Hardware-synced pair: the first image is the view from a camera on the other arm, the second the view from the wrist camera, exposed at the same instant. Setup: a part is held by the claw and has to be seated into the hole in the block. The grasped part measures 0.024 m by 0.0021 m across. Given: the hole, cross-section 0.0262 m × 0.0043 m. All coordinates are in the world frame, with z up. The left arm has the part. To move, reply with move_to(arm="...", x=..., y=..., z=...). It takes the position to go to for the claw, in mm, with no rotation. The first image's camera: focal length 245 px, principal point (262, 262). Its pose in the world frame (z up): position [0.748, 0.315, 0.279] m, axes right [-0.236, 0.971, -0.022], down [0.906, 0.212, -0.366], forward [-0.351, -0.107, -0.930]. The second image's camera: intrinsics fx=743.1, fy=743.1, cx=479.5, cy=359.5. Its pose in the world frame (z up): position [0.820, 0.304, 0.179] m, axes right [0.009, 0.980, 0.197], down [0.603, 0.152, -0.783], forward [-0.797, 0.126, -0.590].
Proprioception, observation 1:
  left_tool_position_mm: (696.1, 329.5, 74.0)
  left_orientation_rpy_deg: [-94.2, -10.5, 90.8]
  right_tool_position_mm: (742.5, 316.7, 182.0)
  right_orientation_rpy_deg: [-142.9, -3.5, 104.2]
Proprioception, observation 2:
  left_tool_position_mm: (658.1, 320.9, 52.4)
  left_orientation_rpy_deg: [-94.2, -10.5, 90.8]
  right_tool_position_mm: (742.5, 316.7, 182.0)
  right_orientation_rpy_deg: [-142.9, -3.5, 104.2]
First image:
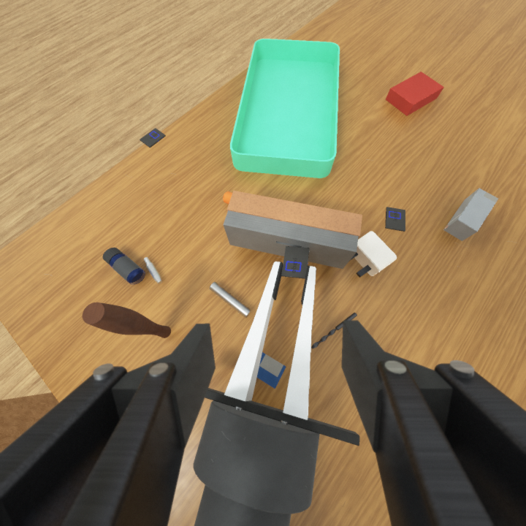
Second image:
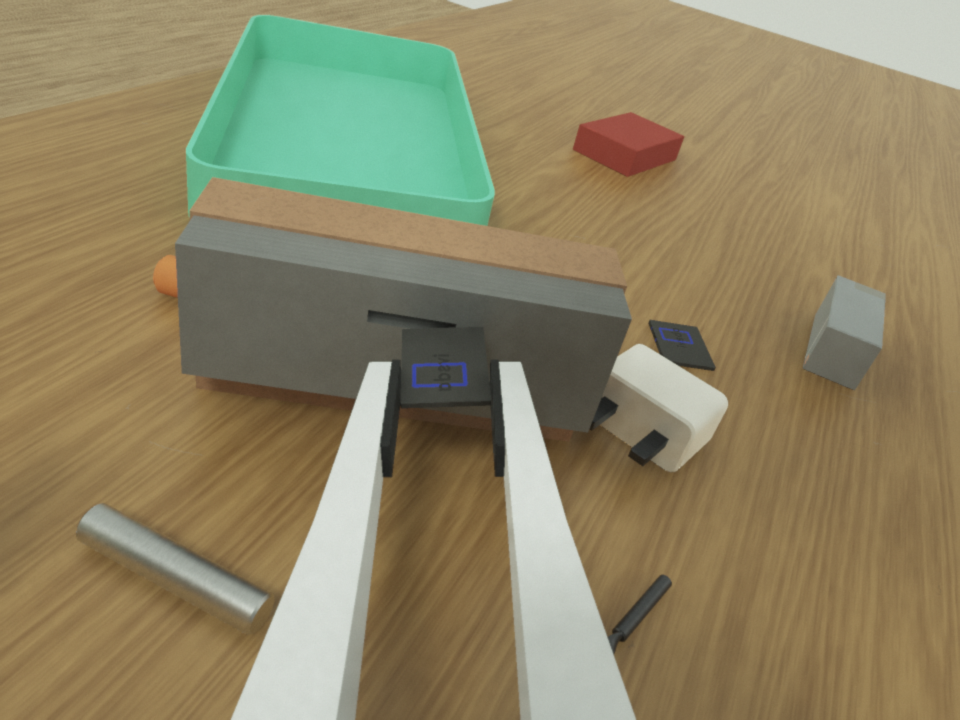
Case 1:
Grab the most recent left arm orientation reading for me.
[-94.2, -10.5, 90.8]
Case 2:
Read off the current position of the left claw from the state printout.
(658.1, 320.9, 52.4)
